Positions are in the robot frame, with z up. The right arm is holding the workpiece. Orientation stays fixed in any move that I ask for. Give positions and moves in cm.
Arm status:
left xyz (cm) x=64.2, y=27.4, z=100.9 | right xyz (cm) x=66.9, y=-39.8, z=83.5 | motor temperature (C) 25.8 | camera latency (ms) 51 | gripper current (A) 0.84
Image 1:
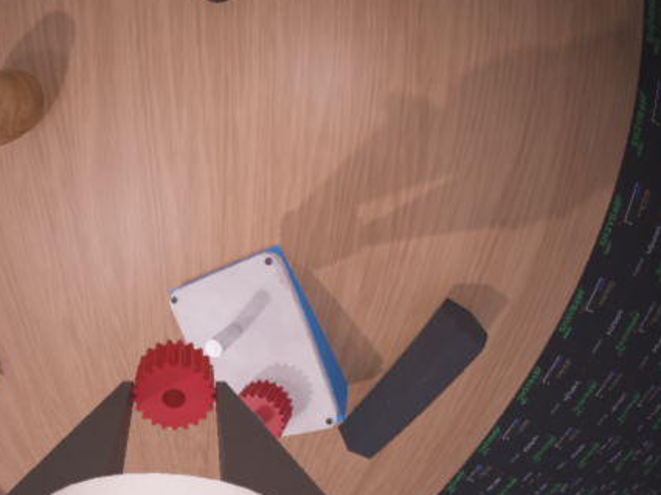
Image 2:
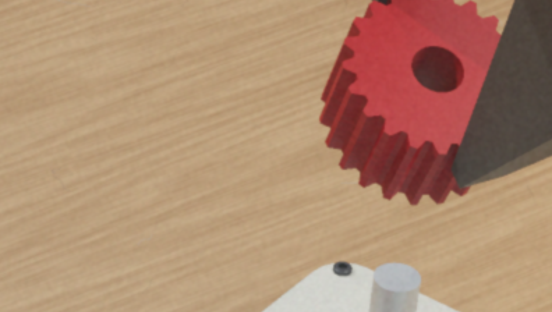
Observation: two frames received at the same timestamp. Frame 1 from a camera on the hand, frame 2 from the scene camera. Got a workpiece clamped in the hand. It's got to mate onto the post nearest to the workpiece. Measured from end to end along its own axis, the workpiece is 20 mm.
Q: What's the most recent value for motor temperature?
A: 25.8 C
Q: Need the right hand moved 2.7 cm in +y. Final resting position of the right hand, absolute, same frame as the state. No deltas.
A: x=66.9, y=-37.1, z=83.5
